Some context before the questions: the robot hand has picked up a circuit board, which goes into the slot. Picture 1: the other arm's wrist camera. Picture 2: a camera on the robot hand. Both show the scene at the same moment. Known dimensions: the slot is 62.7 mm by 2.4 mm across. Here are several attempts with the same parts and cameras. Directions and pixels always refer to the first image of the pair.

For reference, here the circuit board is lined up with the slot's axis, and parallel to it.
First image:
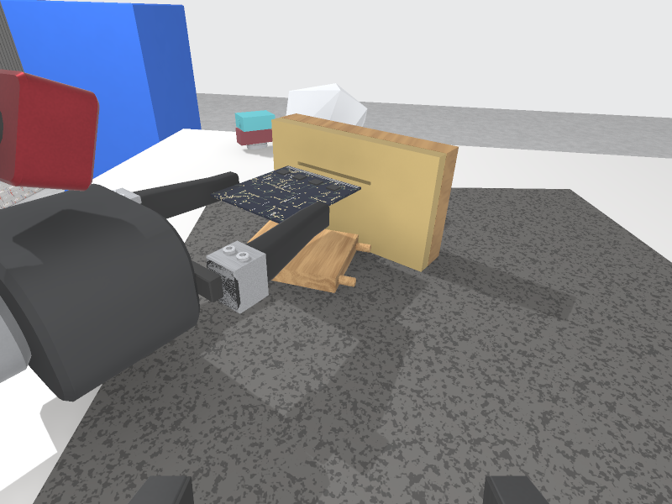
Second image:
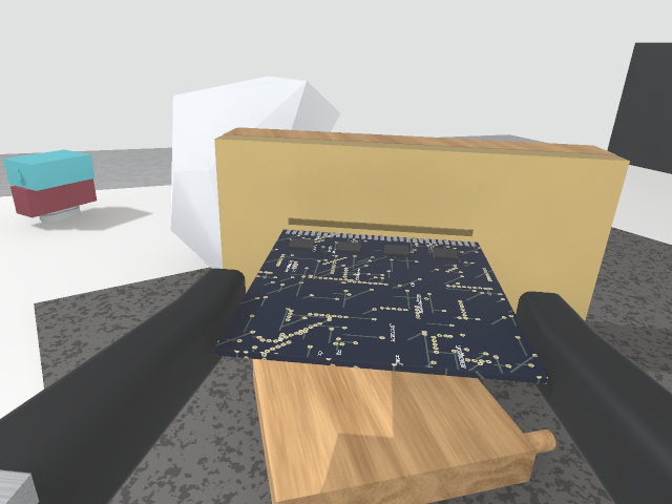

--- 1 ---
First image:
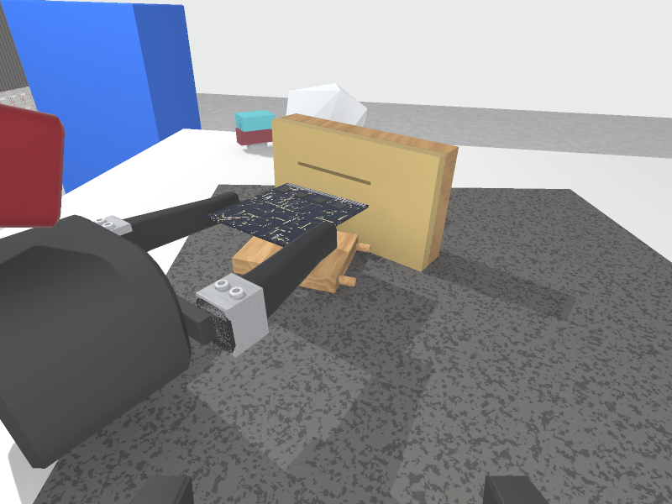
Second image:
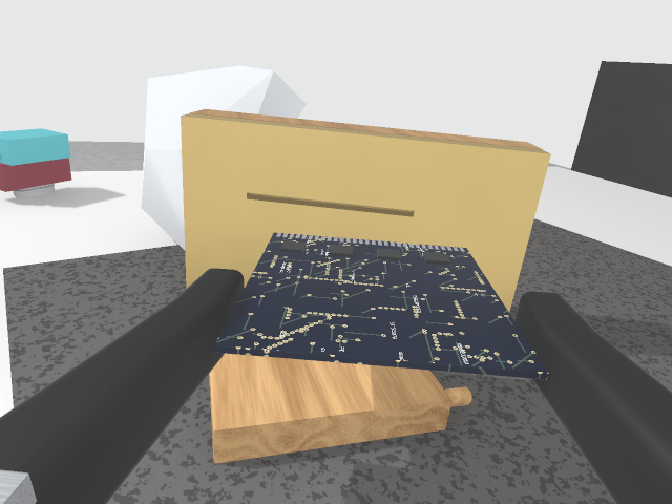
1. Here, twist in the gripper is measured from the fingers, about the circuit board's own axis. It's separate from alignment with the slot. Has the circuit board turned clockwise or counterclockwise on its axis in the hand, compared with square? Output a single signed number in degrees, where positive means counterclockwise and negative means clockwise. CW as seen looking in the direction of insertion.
-2
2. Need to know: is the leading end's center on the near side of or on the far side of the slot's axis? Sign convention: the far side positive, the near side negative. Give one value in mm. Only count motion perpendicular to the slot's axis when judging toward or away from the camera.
-11.3
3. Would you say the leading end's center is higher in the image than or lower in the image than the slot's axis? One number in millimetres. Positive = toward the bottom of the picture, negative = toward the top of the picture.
11.1
